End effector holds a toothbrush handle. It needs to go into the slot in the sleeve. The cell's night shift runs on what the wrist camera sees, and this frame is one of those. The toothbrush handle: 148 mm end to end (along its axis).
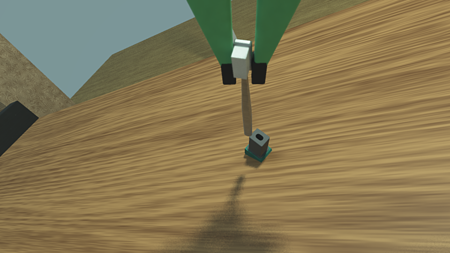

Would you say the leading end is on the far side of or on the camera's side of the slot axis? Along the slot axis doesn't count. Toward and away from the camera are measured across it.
camera's side
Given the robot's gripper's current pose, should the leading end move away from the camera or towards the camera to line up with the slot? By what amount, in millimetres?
away, 10.3 mm
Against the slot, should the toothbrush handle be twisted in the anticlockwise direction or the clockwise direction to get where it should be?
clockwise
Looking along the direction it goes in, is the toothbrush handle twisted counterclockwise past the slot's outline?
Yes.
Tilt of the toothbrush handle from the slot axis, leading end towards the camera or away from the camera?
away
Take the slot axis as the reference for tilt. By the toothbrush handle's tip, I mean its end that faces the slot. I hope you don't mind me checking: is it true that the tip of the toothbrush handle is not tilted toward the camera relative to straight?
Yes
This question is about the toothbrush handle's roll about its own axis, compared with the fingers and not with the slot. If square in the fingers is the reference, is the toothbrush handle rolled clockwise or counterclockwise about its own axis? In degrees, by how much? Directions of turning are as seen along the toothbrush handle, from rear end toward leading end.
Hard to tell from this view: somewhere between 33° clockwise and 2° counterclockwise. I'd look again from closer, or from another side.
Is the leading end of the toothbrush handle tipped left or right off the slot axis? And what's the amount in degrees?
right, 2°
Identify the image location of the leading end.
(248, 134)
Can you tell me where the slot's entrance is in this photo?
(259, 137)
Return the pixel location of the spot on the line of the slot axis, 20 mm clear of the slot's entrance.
(260, 130)
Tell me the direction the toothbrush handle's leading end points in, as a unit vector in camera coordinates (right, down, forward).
[0.12, 0.40, 0.91]
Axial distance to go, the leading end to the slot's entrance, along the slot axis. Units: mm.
Unclear at this size: probably 15 to 48 mm. A closer look would help.
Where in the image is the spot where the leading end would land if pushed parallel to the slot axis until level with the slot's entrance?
(247, 143)
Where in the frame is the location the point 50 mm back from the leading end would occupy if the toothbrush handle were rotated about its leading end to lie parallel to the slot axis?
(249, 112)
